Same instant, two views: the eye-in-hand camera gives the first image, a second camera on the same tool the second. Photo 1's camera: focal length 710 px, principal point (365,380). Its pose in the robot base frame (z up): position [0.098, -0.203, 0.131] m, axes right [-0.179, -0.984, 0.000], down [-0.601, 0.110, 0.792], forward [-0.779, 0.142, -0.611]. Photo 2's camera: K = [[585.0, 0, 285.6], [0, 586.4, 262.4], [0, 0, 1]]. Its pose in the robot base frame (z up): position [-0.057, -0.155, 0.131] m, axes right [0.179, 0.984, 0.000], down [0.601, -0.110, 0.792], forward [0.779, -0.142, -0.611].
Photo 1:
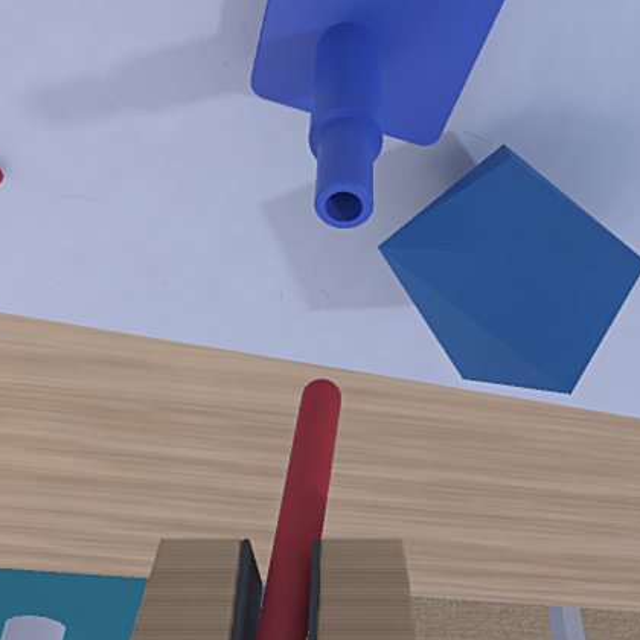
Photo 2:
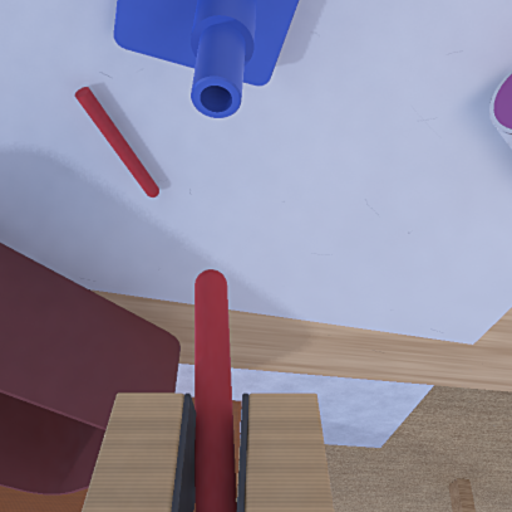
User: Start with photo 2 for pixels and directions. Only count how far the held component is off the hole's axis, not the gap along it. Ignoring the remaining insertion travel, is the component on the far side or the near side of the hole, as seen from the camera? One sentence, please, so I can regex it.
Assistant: It is on the far side.
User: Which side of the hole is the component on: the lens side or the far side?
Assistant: the far side
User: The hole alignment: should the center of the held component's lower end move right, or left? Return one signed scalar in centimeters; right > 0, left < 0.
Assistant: -0.25
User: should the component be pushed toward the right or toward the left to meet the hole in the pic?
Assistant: toward the left
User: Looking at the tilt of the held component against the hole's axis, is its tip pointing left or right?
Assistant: left
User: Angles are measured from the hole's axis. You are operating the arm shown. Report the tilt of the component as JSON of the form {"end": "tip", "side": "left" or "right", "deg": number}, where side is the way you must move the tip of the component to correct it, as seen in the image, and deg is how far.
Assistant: {"end": "tip", "side": "right", "deg": 5}
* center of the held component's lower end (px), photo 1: (324,383)
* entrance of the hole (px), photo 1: (343,207)
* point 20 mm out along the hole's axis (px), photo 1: (341,284)
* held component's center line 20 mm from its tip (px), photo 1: (303,509)
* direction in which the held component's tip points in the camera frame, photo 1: [0.10, -0.78, 0.61]
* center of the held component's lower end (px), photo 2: (210,272)
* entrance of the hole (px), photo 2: (216,99)
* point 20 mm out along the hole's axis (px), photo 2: (208,163)
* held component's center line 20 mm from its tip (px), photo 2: (213,376)
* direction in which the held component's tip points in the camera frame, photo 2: [-0.10, -0.79, 0.60]
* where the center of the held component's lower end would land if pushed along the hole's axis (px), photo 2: (226,113)
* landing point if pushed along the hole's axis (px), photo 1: (332,189)
